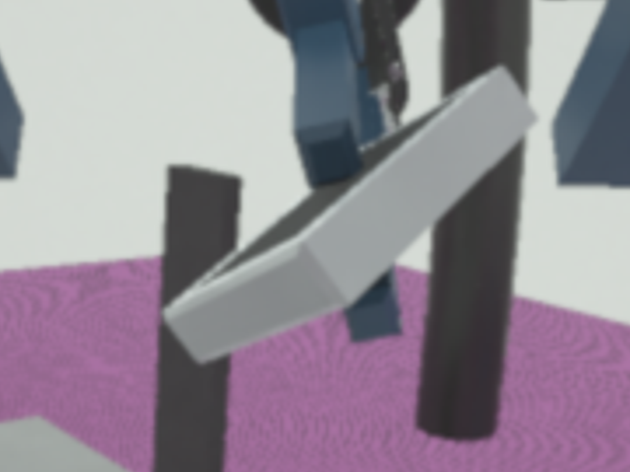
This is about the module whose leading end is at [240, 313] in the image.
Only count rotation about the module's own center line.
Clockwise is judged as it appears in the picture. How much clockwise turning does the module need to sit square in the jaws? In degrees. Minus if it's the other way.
31
